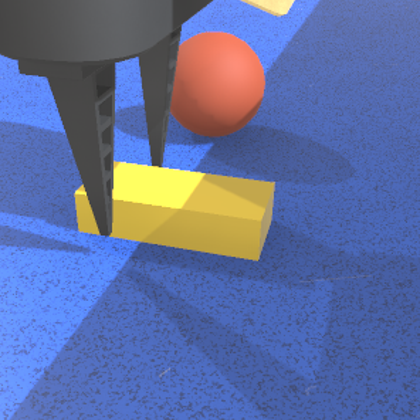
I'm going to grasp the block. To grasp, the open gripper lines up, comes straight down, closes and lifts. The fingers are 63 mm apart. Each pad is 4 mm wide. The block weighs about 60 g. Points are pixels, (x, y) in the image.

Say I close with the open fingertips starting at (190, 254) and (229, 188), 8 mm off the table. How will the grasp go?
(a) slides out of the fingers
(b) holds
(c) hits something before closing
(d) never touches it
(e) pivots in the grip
b
